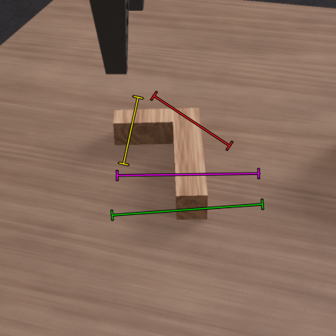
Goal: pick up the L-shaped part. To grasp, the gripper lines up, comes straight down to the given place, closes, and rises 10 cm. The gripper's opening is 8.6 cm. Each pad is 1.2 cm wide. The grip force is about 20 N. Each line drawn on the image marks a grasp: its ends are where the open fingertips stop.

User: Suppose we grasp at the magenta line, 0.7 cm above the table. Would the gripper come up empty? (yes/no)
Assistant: no
